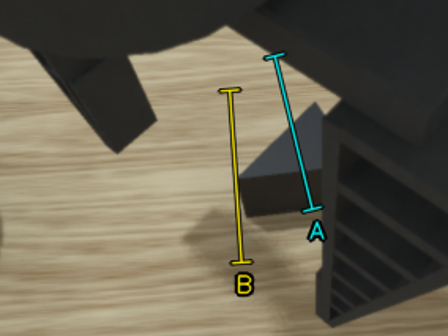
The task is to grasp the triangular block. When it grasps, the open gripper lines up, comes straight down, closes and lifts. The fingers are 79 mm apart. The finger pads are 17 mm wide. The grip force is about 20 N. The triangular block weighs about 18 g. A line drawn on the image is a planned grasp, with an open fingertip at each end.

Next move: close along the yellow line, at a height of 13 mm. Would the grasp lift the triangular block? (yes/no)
yes
